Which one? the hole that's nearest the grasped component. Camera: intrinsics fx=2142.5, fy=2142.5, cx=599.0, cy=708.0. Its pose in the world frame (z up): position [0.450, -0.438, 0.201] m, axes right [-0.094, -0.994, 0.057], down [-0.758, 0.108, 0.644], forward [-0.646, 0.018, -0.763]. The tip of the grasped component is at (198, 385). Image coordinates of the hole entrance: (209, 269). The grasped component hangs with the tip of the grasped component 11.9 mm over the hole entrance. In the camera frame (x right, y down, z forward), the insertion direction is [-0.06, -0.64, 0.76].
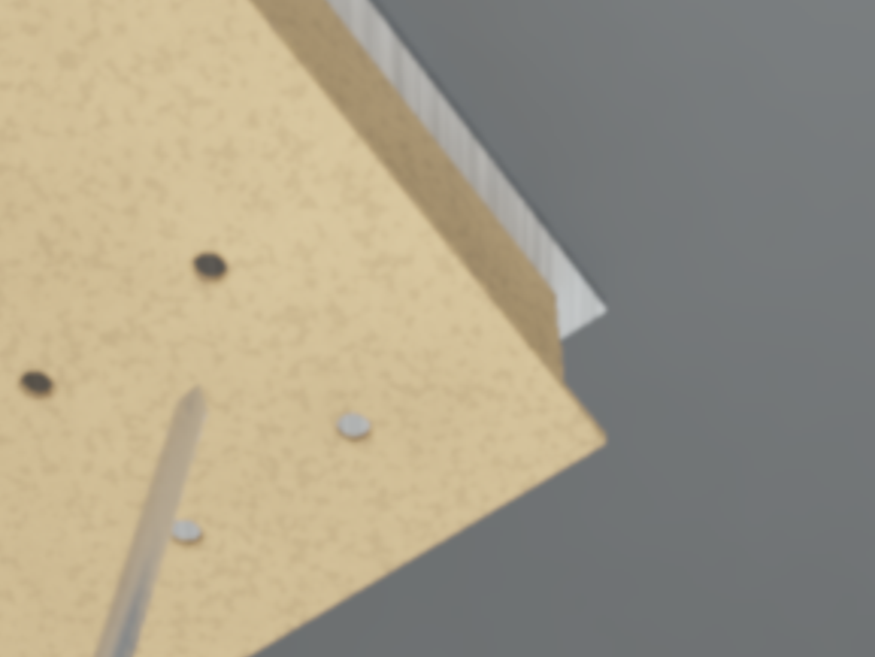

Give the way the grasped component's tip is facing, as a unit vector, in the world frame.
[-0.06, -0.05, -1.00]

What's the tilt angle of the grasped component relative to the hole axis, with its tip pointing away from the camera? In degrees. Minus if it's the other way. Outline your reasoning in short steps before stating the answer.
Tip at (198, 385)
30 mm back along its center line: (138, 578)
If it were straight, that would be at (164, 596)
The difference has a component of 12.2 px nearer to the camera
At about 10.56 px/mm, that's 12.2 / 10.56 = 1.2 mm
Its back end leans asin(1.2 / 30) = 2° that way, so its tip points further from the camera
So: 2

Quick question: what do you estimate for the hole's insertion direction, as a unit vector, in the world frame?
[0.00, 0.00, -1.00]

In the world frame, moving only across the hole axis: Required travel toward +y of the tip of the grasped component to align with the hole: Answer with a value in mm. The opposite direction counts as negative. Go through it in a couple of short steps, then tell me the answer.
Move to the right ≈ -0.7 mm, along [-0.35, -0.94, 0.00]
Move further from the camera ≈ -4.6 mm, along [-0.94, 0.35, 0.00]
y: -0.7 × -0.94 + -4.6 × 0.35 = -1.0 mm
So: -1.0

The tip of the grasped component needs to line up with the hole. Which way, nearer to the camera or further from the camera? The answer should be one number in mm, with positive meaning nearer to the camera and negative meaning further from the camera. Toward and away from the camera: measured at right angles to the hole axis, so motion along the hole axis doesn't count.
4.6

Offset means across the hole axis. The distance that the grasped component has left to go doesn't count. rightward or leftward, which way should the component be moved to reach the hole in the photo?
leftward

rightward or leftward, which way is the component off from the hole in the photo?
rightward

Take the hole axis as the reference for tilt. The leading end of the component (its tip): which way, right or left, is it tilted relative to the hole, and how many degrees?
Right, 4°

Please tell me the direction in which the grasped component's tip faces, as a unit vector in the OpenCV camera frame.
[0.00, -0.60, 0.80]

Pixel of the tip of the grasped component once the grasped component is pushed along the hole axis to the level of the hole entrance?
(210, 316)
